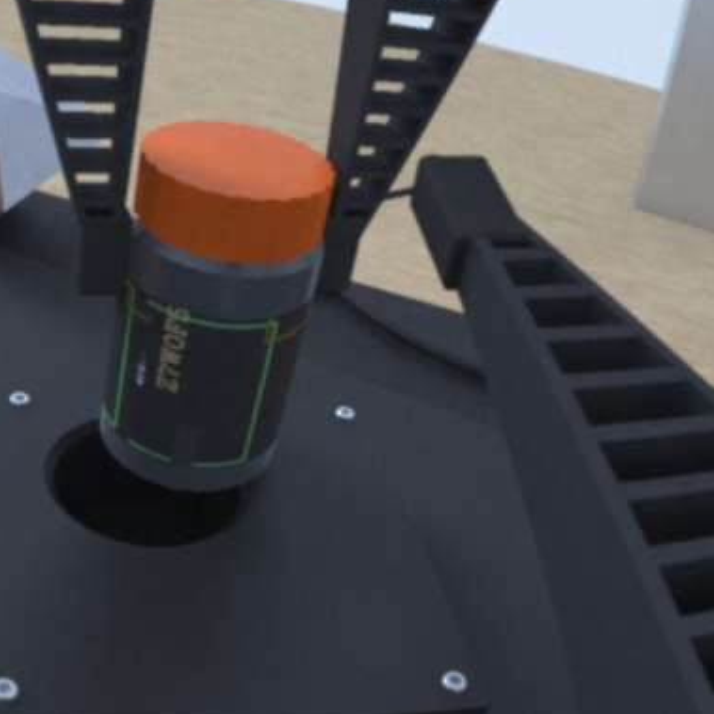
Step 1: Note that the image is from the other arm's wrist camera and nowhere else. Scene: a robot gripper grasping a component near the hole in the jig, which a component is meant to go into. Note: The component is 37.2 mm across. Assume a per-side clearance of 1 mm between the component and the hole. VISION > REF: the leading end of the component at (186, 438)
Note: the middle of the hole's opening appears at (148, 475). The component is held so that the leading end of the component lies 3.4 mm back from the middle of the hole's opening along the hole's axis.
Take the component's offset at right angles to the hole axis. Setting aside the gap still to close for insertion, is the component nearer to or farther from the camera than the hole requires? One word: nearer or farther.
farther
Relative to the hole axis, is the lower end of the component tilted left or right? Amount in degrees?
left, 0.8°
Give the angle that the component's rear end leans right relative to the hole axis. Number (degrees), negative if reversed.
0.8
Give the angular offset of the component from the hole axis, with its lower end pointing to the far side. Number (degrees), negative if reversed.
2.7
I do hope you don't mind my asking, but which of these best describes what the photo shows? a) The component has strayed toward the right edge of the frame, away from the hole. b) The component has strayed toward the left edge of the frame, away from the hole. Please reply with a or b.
a
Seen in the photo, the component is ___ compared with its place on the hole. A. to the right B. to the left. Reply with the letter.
A
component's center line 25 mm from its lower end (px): (205, 341)
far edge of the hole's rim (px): (158, 421)
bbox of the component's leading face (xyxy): [109, 391, 262, 491]
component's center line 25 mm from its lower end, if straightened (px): (203, 338)
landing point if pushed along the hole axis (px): (184, 450)
